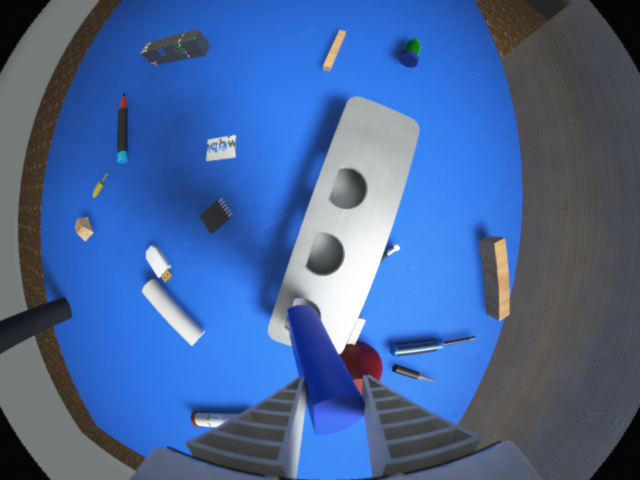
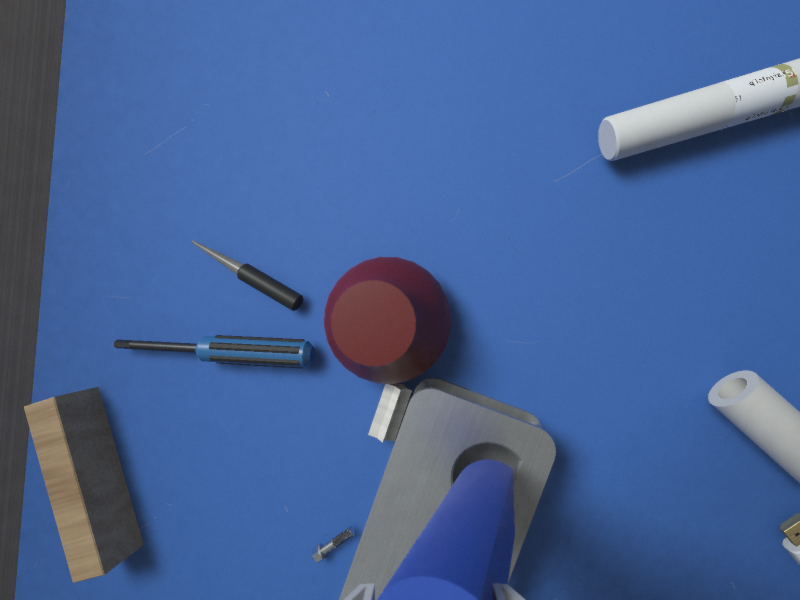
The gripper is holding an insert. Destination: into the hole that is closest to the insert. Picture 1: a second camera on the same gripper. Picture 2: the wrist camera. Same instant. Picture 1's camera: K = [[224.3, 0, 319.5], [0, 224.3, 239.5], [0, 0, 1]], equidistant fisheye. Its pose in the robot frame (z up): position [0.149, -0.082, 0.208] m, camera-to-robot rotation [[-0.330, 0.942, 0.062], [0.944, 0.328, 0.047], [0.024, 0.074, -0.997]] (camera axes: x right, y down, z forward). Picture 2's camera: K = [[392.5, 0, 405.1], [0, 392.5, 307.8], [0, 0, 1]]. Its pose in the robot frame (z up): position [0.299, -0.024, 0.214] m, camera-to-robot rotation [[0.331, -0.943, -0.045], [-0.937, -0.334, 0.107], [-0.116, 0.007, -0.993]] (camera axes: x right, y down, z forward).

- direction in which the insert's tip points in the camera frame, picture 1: [-0.24, -0.17, 0.95]
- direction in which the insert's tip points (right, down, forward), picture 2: [0.33, 0.10, 0.94]
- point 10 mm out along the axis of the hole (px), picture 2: (491, 490)
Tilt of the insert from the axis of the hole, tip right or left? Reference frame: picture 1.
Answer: left
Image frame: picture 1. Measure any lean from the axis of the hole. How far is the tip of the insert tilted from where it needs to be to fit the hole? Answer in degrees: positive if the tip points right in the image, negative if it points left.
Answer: -13°
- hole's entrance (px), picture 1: (300, 316)
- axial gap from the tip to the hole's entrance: 14.5 mm
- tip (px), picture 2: (491, 499)
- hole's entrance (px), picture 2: (489, 480)
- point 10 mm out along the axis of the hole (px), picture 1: (299, 321)
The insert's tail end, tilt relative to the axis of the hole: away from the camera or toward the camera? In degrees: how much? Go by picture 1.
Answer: away, 4 deg
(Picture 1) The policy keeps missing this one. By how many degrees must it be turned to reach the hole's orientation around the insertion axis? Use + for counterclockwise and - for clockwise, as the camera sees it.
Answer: -21°
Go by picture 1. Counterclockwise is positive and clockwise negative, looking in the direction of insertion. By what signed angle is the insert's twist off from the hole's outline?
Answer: +21°
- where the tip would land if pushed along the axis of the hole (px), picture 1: (300, 315)
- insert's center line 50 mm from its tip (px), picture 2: (471, 557)
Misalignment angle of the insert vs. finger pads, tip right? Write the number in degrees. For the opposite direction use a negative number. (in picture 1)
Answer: -16
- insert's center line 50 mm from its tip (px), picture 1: (313, 363)
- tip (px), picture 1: (299, 322)
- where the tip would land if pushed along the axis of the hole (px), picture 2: (488, 483)
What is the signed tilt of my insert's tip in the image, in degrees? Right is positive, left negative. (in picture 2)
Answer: 11°
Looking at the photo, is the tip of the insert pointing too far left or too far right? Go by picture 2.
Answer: It's pointing too far right.
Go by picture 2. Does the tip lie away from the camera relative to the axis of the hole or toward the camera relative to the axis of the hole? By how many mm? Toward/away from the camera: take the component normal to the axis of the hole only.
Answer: away, 1.3 mm
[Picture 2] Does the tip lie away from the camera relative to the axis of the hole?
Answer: yes
